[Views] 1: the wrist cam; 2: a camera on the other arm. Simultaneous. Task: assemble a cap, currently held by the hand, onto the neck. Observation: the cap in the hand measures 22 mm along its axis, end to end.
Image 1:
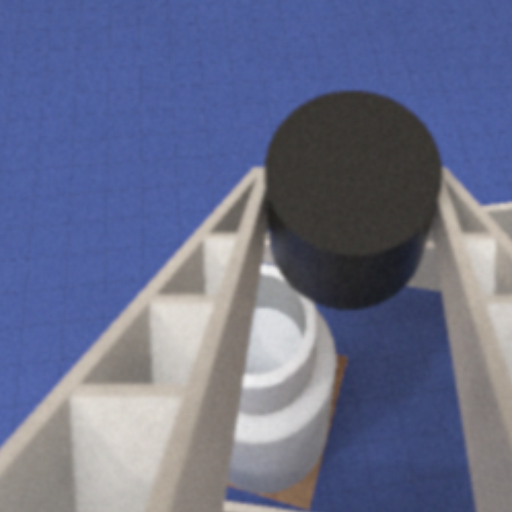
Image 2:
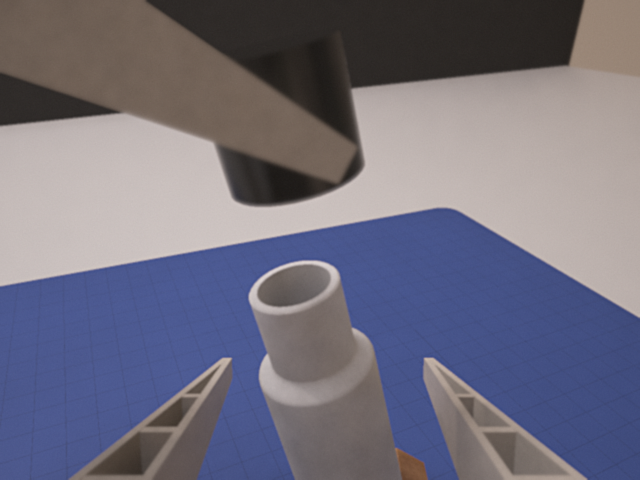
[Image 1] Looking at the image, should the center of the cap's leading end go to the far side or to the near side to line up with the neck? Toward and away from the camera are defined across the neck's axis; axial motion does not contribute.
near side

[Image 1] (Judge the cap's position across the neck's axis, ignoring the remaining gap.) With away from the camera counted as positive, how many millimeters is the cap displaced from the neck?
4.6 mm

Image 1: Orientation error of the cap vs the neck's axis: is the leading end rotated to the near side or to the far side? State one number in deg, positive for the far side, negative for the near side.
0

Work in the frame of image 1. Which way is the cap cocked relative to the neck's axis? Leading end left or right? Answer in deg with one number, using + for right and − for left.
0

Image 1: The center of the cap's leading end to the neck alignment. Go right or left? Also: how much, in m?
0.0145 m left

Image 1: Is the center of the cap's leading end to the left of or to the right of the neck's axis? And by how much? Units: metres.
0.0145 m right

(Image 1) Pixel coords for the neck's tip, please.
(256, 322)

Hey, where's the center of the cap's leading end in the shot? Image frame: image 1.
(347, 231)

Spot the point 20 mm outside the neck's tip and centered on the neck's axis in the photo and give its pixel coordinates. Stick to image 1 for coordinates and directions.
(252, 282)

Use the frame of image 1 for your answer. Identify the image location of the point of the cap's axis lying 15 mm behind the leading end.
(351, 189)

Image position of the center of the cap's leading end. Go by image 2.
(297, 177)

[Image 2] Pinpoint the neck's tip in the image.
(293, 284)

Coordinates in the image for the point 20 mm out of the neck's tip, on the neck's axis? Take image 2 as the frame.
(270, 204)

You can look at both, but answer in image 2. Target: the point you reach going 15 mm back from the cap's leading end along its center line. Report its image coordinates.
(275, 91)

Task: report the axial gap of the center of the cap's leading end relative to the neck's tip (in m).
0.0289

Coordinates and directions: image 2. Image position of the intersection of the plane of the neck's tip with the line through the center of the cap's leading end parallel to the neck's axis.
(331, 310)

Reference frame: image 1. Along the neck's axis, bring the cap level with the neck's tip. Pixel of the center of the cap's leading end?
(339, 295)

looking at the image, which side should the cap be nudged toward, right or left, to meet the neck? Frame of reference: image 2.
left

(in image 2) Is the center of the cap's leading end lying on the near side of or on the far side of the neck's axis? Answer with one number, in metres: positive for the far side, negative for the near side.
-0.0139

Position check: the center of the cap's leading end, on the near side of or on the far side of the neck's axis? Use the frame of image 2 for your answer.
near side
